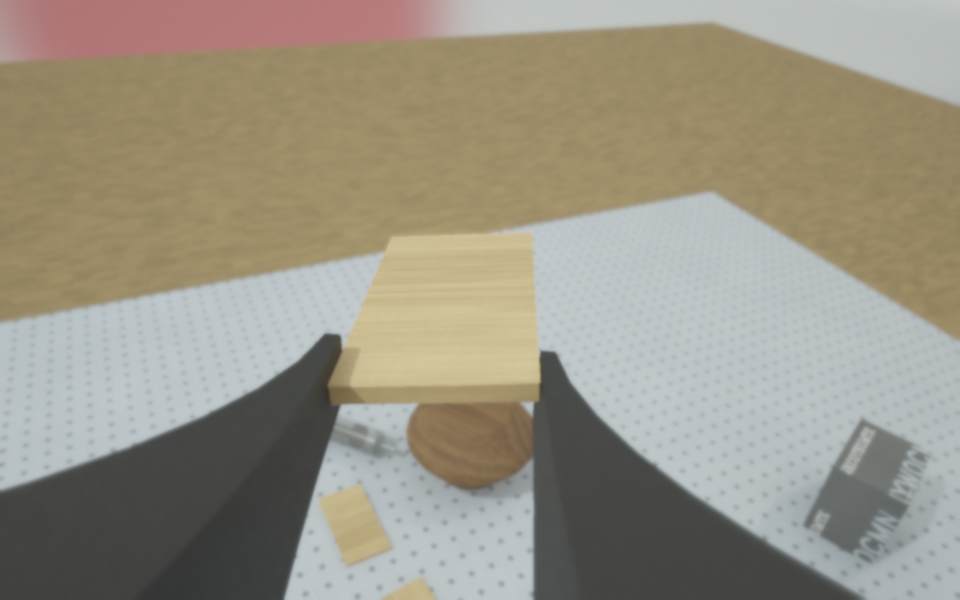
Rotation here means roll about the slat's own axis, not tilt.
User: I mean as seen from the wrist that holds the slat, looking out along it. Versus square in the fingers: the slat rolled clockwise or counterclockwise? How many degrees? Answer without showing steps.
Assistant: Counterclockwise, 7 degrees

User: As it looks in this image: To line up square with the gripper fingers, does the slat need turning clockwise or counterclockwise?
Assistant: Clockwise

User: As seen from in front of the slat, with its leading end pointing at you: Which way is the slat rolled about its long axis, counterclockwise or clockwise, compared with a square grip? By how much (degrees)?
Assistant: Clockwise, 7 degrees
